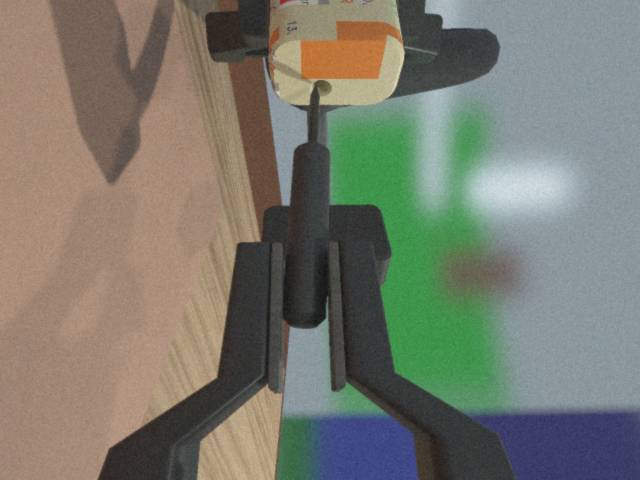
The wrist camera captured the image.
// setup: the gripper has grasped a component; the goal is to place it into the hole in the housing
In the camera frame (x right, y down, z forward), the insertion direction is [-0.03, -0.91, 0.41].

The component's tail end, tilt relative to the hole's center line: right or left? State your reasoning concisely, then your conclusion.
Tip at (315, 85)
50 mm back along its center line: (307, 237)
If it were straight, that would be at (320, 237)
The difference has a component of 12.6 px left
At about 4.07 px/mm, that's 12.6 / 4.07 = 3.1 mm
Its tail end leans asin(3.1 / 50) = 4° that way, so its tip points right
Final answer: Left

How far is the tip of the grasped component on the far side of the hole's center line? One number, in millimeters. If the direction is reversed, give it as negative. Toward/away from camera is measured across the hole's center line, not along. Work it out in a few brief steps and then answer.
Tip at (315, 85), hole at (321, 88)
Gap along the axis ≈ 0.2 mm
Pushed straight in, it lands at (315, 84)
Its miss has a component of 3.8 px to the near side
Scale that way ≈ 2.53 px/mm
Offset = 3.8 / 2.53 = 1.5 mm
Final answer: -1.5
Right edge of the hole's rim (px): (329, 88)
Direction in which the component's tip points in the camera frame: [0.03, -0.91, 0.41]
